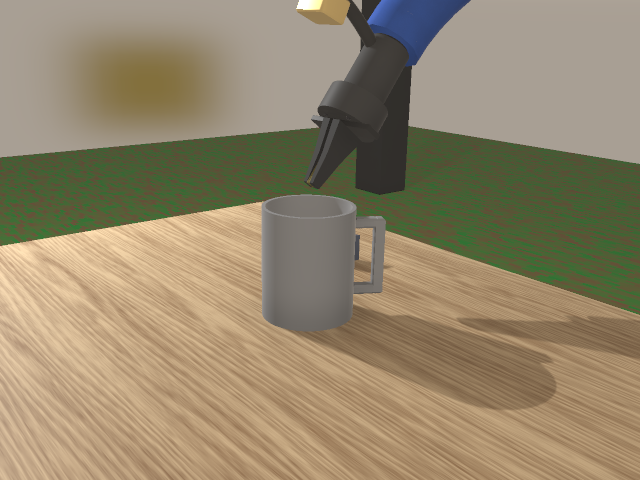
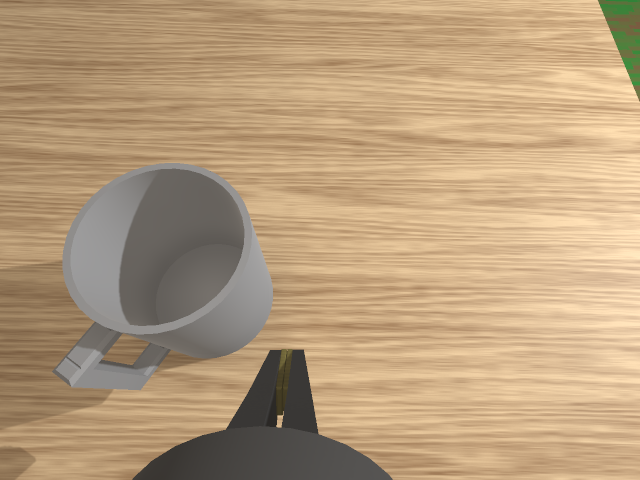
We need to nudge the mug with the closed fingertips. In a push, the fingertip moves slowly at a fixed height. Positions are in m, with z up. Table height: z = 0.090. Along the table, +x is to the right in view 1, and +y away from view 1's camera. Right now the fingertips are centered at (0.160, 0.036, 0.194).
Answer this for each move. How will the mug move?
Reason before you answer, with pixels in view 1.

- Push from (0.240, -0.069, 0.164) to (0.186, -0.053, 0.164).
Center of mass: (314, 267)
Path: (399, 246) to (338, 239)
Looking along the push, its line passes 0.003 m left of the center of mass.
That leaves almost no lever to turn it.
Answer: It slides along with almost no turn.
